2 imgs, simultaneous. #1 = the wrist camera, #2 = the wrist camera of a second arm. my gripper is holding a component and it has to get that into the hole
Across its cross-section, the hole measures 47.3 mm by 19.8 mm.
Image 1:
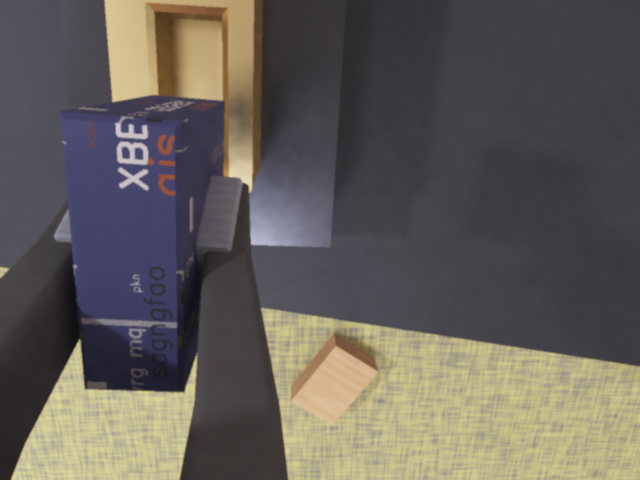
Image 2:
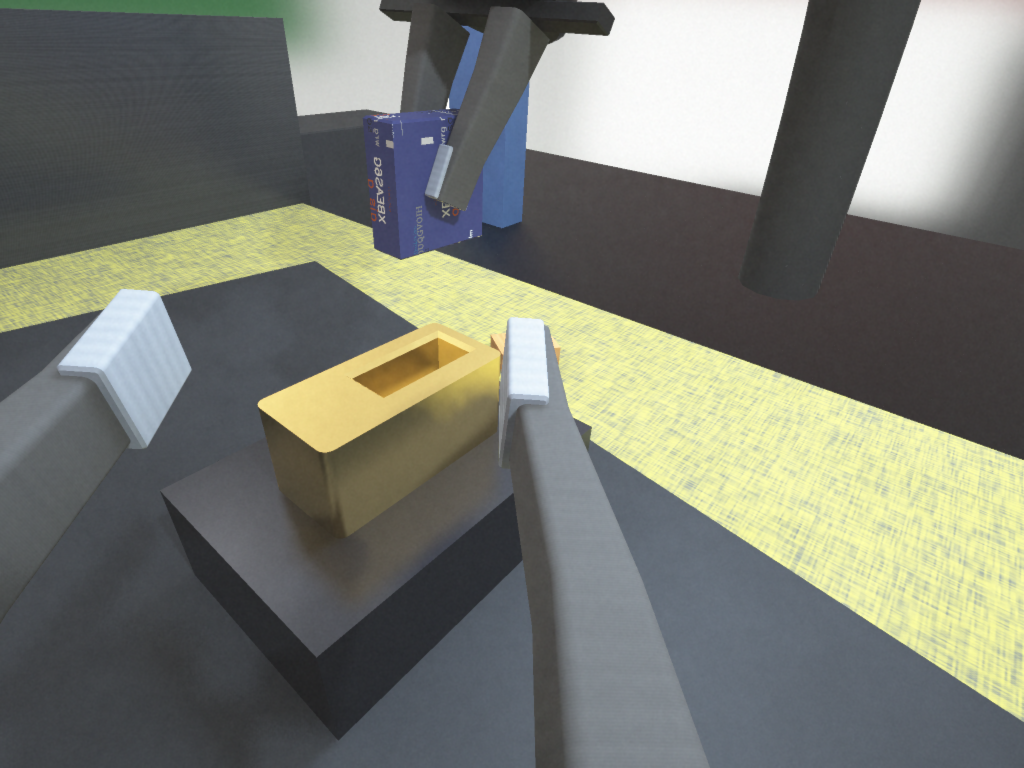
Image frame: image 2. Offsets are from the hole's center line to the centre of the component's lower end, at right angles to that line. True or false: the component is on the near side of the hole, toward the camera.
False

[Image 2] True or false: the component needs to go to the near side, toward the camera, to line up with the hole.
True

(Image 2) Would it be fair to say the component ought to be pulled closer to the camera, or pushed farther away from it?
pulled

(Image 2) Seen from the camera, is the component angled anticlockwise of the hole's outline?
No

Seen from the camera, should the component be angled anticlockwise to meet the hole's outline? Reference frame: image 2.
Yes

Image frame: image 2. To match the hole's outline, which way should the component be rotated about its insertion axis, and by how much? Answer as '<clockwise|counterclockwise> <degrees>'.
counterclockwise 1.7

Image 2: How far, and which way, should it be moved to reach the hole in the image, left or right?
9.2 mm left
